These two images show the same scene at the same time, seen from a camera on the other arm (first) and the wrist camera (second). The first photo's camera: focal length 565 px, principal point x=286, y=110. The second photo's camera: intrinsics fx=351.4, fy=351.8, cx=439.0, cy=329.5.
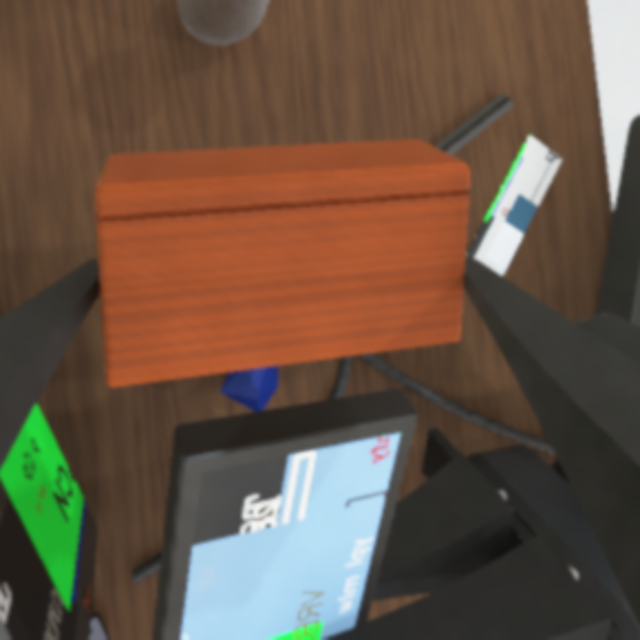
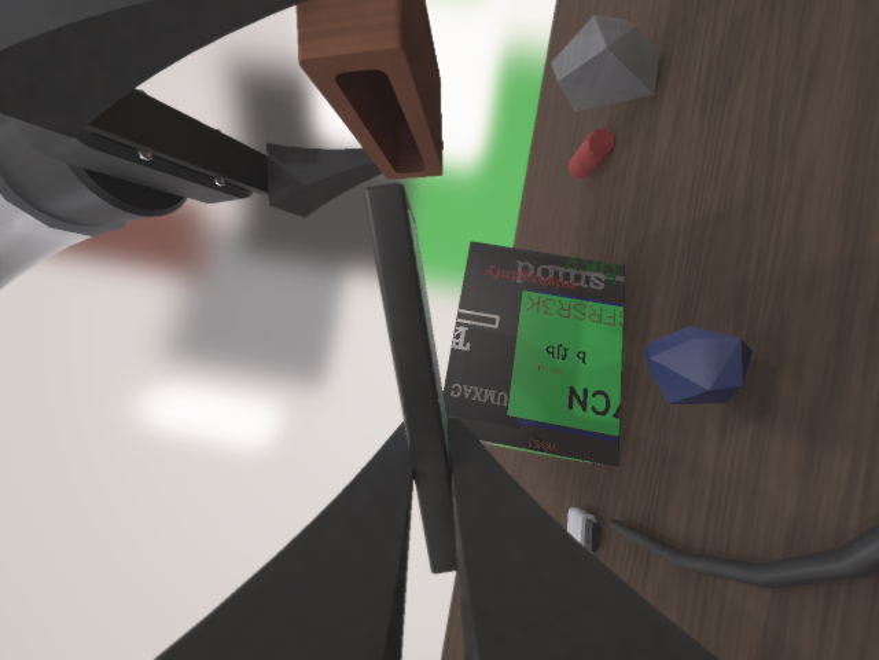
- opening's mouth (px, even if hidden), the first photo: x=283, y=329
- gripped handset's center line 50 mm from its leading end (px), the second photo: x=418, y=346
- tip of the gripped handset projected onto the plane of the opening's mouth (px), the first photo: x=304, y=323
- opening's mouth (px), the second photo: x=392, y=135
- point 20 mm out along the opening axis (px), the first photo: x=283, y=400
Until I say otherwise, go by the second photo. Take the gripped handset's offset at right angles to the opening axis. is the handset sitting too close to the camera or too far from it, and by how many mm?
too close to the camera, 6 mm
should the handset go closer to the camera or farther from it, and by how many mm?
farther from the camera, 6 mm
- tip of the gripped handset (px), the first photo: x=303, y=418
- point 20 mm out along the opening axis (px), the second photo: x=393, y=191
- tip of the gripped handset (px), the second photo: x=395, y=208
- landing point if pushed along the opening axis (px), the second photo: x=393, y=127
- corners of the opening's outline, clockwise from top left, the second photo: x=330, y=74, x=384, y=67, x=428, y=171, x=396, y=173
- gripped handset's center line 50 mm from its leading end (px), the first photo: x=277, y=560
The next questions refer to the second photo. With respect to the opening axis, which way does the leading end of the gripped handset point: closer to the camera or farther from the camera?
closer
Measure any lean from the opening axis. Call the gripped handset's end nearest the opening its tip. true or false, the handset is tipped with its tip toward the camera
true
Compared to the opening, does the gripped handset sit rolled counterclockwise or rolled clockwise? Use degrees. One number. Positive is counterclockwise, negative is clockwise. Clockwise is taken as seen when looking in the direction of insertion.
-8
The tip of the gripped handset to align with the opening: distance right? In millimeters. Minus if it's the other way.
0
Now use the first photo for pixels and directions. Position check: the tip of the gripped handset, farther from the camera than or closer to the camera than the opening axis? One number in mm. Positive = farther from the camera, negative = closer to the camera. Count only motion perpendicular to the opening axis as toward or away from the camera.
3
